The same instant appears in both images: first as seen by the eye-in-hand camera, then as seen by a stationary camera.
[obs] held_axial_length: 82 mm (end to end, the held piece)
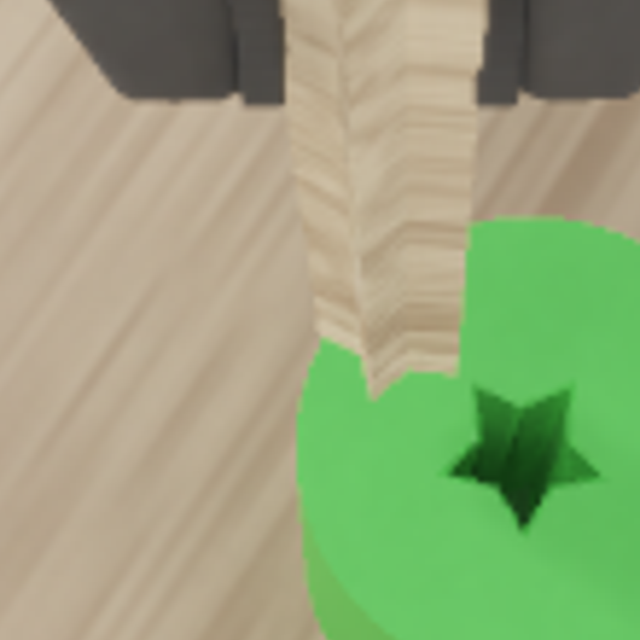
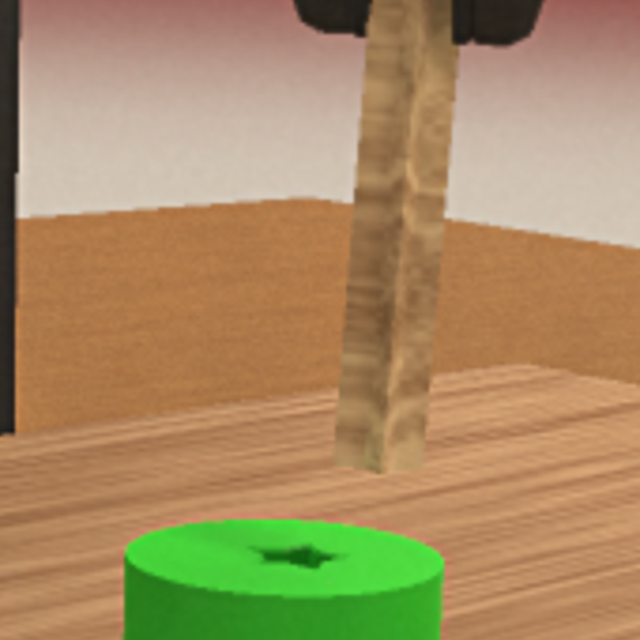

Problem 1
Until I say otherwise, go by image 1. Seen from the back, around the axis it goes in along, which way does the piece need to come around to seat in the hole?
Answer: Counterclockwise
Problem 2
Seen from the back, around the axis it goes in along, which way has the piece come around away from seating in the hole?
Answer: Clockwise
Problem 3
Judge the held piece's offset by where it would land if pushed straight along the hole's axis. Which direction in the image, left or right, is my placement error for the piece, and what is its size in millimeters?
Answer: Left, 12.8 mm
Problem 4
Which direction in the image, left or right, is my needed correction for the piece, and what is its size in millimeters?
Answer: Right, 12.8 mm
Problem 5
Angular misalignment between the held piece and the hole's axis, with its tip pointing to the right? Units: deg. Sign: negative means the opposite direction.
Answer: 1.8
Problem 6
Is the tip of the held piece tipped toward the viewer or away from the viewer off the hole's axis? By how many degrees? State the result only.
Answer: Away, 1.3°
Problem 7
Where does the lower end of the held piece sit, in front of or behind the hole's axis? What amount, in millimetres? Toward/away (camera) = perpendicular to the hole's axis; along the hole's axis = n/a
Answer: Behind, 3.4 mm
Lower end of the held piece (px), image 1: [394, 332]
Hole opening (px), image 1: [524, 449]
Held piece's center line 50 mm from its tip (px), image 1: [388, 84]
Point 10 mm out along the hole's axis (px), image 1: [535, 420]
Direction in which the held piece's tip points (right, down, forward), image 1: [0.03, 0.31, 0.95]
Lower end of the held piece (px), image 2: [376, 465]
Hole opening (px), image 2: [295, 555]
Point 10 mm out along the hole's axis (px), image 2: [298, 483]
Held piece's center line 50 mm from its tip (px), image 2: [408, 79]
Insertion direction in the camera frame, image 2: [-0.04, 0.97, 0.23]
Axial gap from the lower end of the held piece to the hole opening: 14.7 mm
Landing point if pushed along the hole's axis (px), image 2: [371, 574]
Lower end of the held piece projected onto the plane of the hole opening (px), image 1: [390, 382]
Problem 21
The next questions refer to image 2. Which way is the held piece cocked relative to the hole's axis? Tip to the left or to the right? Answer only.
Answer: Left
